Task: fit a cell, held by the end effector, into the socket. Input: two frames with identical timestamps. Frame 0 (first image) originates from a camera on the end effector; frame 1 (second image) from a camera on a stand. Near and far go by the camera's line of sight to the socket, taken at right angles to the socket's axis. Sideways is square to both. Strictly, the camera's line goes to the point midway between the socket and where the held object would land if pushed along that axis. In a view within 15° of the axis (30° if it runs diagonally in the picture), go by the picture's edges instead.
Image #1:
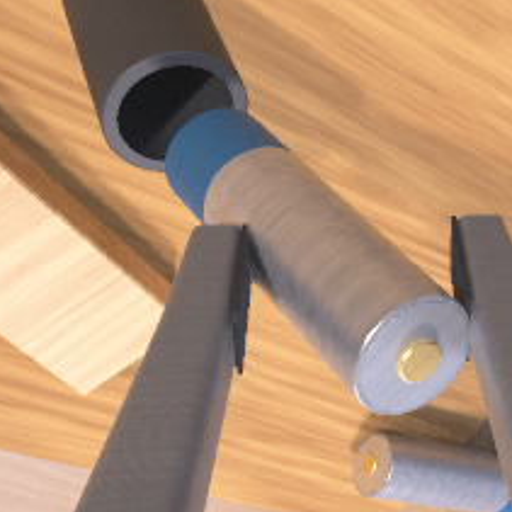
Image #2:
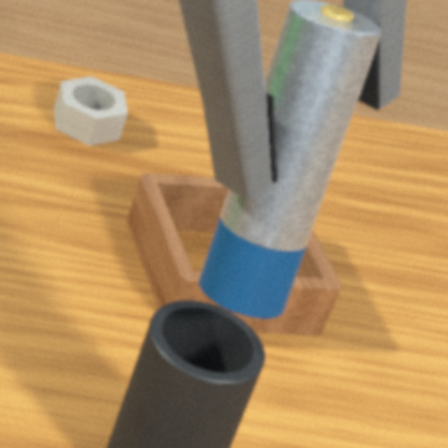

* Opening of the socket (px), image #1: (176, 114)
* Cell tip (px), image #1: (216, 156)
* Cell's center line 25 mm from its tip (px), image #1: (282, 223)
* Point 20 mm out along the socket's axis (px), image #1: (203, 181)
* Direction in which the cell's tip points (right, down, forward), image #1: [-0.60, -0.42, 0.69]
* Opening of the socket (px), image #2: (207, 339)
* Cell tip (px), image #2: (240, 296)
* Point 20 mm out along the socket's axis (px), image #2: (233, 270)
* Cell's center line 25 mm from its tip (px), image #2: (275, 192)
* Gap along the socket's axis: 12.2 mm
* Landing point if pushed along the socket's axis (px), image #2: (224, 338)
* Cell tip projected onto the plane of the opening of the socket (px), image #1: (200, 117)
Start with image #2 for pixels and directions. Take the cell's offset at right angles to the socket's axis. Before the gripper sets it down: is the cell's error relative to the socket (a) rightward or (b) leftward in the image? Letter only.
a
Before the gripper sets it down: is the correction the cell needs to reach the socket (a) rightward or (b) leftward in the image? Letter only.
b
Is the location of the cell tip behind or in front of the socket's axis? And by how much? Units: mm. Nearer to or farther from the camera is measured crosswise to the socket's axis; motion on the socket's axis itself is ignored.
2.7 mm behind
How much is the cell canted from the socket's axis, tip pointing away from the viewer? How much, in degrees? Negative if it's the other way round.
-13
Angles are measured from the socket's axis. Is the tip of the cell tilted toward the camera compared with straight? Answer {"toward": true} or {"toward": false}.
{"toward": true}
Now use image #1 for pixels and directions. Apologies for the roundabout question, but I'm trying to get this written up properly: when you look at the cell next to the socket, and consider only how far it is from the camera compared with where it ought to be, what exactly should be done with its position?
Move it closer to the camera
